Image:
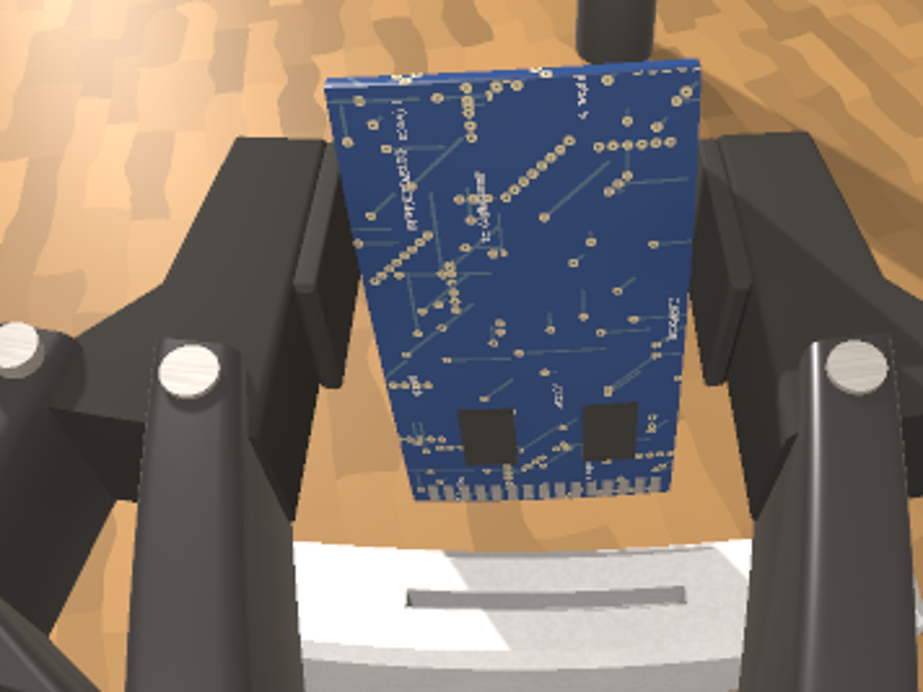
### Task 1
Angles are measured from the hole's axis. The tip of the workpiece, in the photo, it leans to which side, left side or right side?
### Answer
right

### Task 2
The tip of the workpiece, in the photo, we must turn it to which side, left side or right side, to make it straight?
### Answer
left

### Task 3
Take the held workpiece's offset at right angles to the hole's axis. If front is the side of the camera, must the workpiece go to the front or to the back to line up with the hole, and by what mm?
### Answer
To the front, 14.5 mm.

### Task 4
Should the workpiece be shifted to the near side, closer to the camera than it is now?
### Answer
Yes

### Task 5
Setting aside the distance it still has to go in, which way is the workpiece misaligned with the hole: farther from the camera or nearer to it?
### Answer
Farther

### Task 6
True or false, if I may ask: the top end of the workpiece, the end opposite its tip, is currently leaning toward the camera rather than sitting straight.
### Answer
False

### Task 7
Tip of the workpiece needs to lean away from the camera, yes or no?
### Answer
Yes

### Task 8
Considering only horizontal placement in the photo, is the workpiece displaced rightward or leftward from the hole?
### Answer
It's displaced leftward.

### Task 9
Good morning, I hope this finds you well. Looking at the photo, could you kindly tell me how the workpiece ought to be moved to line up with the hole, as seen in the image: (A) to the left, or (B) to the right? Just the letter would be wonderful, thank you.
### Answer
B
